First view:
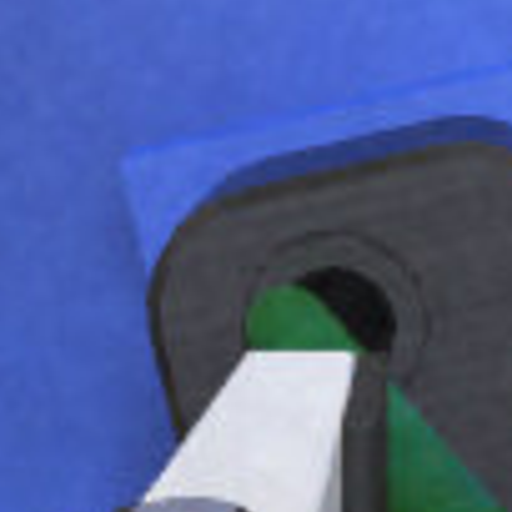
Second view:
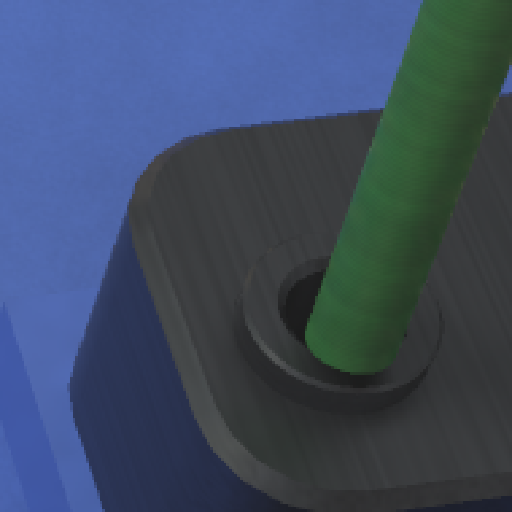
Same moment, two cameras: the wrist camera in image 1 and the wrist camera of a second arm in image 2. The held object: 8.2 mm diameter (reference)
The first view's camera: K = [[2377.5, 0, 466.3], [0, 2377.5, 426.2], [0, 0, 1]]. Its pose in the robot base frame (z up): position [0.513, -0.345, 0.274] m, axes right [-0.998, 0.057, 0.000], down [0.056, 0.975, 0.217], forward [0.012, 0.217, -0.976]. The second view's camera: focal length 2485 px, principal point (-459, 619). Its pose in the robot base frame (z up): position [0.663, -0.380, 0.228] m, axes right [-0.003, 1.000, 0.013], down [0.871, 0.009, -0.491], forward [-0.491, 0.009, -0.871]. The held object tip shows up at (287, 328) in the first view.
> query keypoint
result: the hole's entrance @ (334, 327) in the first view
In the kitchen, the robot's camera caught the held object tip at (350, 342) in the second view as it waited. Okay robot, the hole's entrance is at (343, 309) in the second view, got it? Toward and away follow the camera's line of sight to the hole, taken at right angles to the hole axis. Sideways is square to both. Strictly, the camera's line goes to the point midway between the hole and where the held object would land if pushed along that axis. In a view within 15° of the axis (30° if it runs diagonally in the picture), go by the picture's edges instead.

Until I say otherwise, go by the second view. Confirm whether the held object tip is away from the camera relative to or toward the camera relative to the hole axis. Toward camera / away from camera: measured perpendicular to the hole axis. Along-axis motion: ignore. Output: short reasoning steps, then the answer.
Tip at (350, 342), hole at (343, 309)
Gap along the axis ≈ 1.0 mm
Pushed straight in, it lands at (347, 349)
Its miss has a component of 35.6 px toward the camera
Scale that way ≈ 8.72 px/mm
Offset = 35.6 / 8.72 = 4.1 mm
So: Toward
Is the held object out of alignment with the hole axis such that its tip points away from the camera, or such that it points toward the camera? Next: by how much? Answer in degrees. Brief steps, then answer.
Tip at (350, 342)
30 mm back along its center line: (455, 64)
If it were straight, that would be at (463, 119)
The difference has a component of 54.7 px away from the camera
At about 9.3 px/mm, that's 54.7 / 9.3 = 5.9 mm
Its rear end leans asin(5.9 / 30) = 11° that way, so its tip points toward the camera
So: Toward, 11°
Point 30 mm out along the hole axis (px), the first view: (315, 390)
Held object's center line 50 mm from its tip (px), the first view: (379, 448)
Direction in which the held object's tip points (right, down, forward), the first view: [-0.21, -0.22, 0.95]
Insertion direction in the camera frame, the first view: [0.00, -0.22, 0.98]
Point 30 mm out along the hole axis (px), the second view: (453, 84)
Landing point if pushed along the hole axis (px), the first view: (288, 326)
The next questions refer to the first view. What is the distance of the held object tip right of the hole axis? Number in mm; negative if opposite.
-4.5
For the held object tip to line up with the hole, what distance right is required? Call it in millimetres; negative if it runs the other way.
+4.5
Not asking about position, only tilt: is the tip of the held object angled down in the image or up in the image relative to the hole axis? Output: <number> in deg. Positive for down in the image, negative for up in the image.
-1
